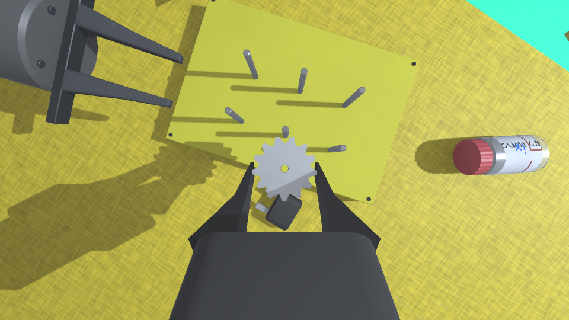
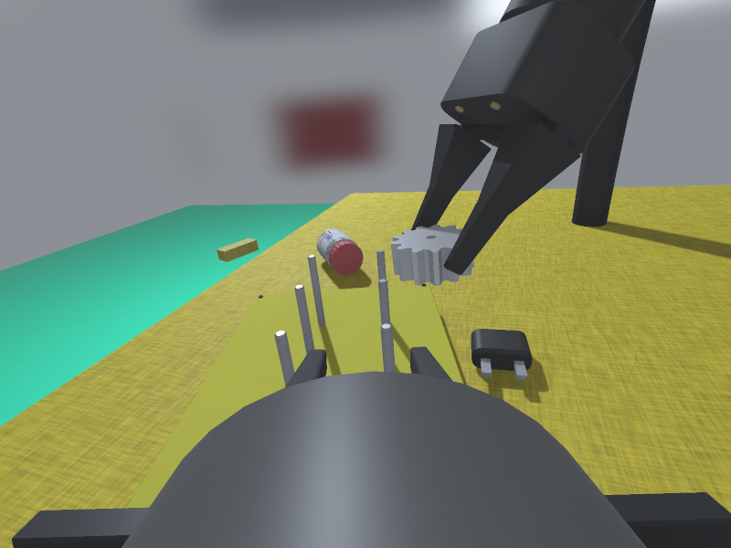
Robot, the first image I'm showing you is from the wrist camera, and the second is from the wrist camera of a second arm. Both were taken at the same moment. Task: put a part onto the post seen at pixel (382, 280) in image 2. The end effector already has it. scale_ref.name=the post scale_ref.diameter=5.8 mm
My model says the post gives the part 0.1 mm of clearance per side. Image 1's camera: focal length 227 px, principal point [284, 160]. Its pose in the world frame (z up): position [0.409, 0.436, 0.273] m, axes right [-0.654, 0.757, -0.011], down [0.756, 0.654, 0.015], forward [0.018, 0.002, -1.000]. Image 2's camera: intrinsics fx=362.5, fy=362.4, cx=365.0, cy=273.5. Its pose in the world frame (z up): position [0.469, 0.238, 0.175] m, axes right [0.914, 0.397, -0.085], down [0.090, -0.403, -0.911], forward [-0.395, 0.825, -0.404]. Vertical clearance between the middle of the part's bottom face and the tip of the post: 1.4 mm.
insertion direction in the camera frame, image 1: [0.01, -0.01, 1.00]
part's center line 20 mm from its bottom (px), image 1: [284, 168]
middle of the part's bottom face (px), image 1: [284, 168]
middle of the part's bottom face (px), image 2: [433, 268]
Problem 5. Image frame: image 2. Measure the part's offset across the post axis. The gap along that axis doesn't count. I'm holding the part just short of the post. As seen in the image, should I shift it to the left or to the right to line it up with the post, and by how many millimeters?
To the left, 31 mm
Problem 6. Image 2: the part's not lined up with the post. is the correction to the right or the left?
to the left
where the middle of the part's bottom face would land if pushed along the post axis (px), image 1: [284, 168]
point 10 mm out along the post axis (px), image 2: [381, 265]
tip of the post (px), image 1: [285, 129]
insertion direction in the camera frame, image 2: [0.08, 0.91, 0.40]
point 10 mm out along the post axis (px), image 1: [285, 127]
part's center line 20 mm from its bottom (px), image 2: [431, 237]
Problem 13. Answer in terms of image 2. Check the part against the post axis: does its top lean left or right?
left
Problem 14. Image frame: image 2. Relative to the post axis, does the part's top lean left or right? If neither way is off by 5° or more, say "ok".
ok
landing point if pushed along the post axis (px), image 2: [433, 270]
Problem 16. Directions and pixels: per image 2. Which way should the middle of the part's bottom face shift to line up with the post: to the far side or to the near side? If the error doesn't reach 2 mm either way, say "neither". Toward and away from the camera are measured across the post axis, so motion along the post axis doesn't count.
near side
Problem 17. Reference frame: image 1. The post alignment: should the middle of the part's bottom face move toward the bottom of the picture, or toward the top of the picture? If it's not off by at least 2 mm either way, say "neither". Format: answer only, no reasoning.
up
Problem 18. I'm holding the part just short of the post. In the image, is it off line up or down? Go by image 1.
down
